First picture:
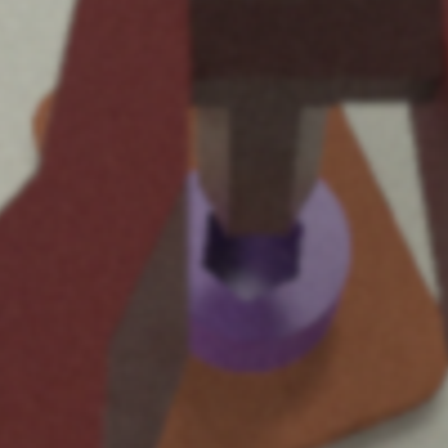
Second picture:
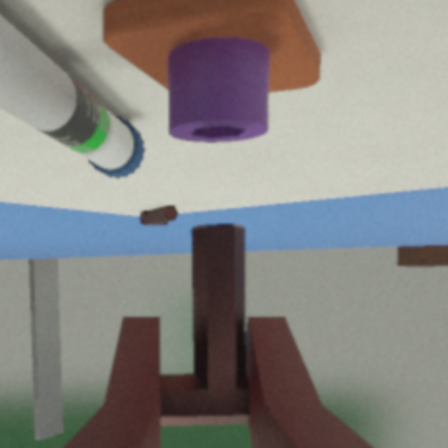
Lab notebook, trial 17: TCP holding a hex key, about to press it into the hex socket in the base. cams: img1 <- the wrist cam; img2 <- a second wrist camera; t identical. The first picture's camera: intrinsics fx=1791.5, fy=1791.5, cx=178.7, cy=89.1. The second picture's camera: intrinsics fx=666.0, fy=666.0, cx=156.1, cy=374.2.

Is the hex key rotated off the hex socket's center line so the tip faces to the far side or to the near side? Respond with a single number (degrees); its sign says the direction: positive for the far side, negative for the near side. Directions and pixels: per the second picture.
0
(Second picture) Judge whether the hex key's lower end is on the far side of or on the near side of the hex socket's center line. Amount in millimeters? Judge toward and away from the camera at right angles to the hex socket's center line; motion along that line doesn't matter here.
far side, 0.2 mm
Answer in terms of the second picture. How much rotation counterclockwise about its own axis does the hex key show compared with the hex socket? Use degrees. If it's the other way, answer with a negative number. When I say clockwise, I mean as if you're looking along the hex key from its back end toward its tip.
-22
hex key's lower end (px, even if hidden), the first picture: [257, 187]
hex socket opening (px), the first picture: [252, 245]
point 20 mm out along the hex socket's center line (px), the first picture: [259, 172]
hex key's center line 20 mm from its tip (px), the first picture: [261, 96]
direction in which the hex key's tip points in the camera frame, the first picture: [0.02, 0.37, 0.93]
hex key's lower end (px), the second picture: [218, 225]
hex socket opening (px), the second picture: [218, 132]
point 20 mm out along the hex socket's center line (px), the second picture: [217, 249]
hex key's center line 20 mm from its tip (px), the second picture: [219, 338]
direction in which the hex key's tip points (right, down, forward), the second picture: [-0.02, -0.99, -0.14]
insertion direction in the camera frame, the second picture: [-0.01, -0.99, -0.13]
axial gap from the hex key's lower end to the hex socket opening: 15.7 mm
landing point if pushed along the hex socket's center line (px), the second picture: [218, 132]
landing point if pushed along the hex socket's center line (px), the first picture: [251, 243]
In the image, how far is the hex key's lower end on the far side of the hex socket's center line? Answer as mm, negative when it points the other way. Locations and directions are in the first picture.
0.2
